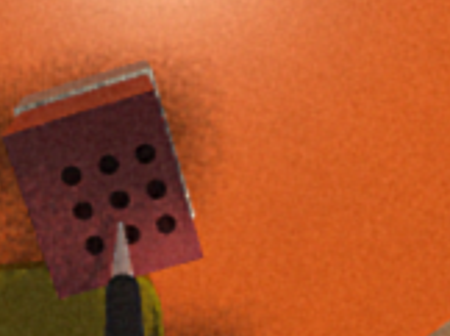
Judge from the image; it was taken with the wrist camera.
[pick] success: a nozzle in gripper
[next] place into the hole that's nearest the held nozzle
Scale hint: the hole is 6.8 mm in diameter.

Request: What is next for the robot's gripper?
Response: It's lined up and straight, so slide it straight in.
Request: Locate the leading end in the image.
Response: (120, 224)
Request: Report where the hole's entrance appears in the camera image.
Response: (119, 200)
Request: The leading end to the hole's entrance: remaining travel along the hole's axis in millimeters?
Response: Hard to tell from nearly end-on: about 23 to 52 mm. A side view would help.
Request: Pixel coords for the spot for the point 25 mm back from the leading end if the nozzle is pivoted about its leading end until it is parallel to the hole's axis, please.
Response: (121, 249)
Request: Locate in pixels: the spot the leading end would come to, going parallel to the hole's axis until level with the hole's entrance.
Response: (119, 200)
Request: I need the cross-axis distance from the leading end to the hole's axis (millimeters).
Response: 0.0 mm
